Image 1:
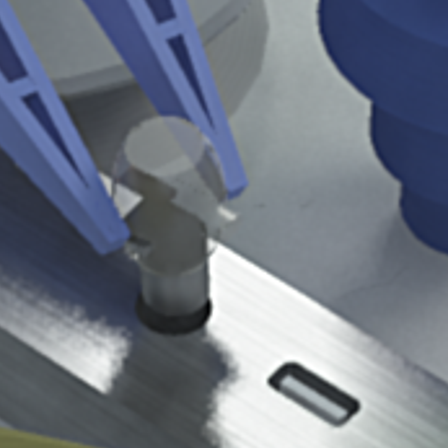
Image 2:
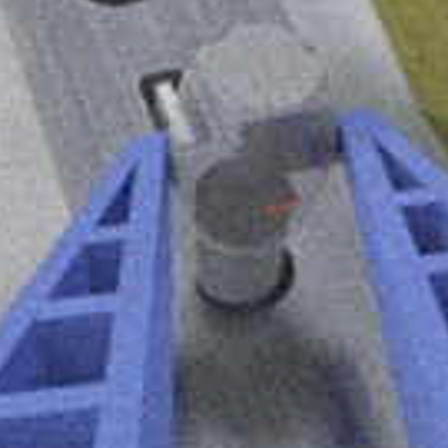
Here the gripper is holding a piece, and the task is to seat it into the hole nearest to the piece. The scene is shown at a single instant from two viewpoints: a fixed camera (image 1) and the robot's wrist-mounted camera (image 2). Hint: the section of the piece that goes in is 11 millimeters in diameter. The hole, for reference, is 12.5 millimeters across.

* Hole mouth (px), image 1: (174, 307)
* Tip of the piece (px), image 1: (177, 291)
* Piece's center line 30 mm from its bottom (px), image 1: (166, 162)
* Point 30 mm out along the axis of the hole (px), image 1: (177, 170)
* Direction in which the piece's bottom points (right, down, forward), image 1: [0.07, 0.59, 0.80]
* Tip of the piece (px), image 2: (234, 266)
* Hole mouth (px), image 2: (243, 270)
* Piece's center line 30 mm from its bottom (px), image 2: (258, 90)
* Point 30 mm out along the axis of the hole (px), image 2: (242, 99)
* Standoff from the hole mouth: 2.2 mm
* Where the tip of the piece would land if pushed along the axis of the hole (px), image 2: (234, 277)
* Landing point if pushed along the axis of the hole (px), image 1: (176, 300)

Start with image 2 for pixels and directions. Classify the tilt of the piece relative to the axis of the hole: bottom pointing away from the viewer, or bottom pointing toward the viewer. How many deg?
Toward, 1 degree

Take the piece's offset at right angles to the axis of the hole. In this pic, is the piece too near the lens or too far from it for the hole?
Too near

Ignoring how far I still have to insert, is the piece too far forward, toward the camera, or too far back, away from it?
It's too far forward.

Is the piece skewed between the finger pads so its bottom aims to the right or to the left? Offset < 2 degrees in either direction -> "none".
Left

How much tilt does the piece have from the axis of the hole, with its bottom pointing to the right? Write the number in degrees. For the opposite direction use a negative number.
-5

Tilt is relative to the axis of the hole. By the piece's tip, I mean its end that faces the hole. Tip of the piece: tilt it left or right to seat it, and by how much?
Right by 5°

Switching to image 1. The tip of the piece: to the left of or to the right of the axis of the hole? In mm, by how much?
Right, 0.4 mm
